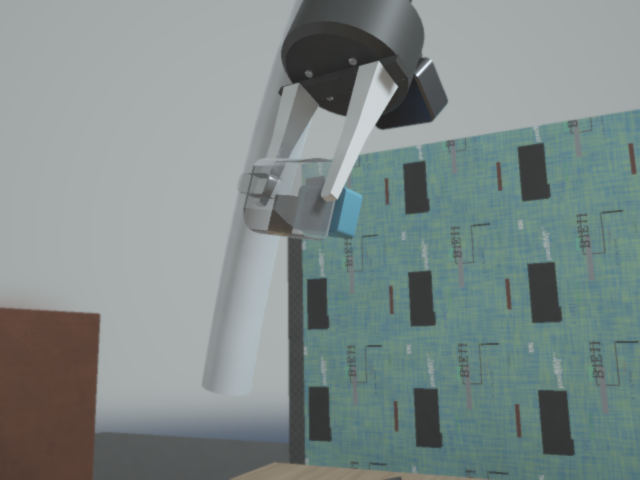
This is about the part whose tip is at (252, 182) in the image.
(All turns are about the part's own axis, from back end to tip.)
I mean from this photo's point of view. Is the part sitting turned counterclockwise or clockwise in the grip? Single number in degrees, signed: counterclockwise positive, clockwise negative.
-6

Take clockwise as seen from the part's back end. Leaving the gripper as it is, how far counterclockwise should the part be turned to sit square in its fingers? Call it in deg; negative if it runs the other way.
-6

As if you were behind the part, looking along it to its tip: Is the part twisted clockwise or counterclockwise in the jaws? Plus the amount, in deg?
Counterclockwise, 6 degrees
